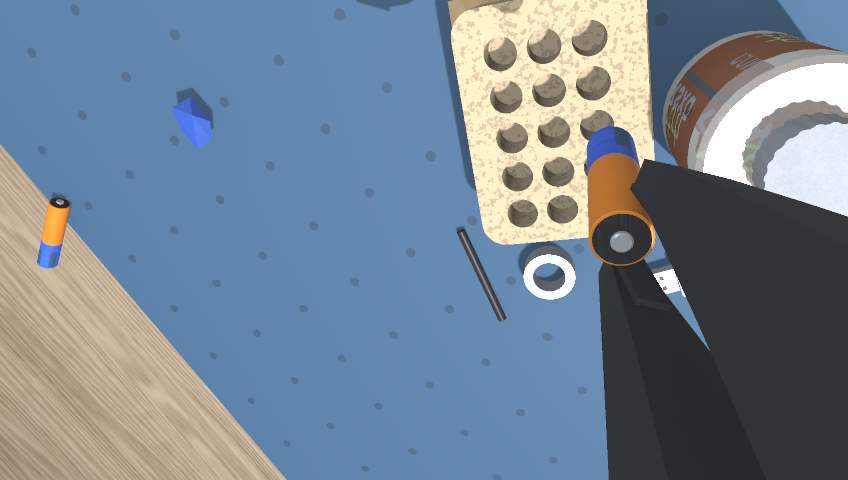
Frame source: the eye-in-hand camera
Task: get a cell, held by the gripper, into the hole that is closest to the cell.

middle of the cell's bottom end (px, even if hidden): x=610, y=148
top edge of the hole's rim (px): x=595, y=66
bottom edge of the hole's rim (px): x=591, y=100
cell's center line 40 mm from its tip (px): x=620, y=228
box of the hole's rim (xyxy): [575, 66, 610, 100]
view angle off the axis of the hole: 10 degrees
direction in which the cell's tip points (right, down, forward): [0.22, -0.48, 0.85]
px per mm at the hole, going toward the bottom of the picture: 2.8
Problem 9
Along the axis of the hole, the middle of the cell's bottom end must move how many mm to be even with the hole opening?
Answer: Hard to tell when looking along the axis: roughly 69 to 93 mm. A look from the side would settle it.
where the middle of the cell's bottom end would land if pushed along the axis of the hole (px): x=592, y=80
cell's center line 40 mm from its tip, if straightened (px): x=627, y=213
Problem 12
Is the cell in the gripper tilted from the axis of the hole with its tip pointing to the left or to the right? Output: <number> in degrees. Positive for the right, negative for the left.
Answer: 1
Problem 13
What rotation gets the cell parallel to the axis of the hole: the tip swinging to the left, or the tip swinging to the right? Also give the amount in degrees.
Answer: left, 1 degree
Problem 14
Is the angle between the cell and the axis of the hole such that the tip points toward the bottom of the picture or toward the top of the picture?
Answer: up
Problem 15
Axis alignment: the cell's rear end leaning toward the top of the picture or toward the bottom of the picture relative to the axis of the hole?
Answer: down
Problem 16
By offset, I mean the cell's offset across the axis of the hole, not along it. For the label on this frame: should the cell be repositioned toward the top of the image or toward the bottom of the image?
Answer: Bottom
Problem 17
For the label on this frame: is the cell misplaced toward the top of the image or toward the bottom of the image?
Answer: Top
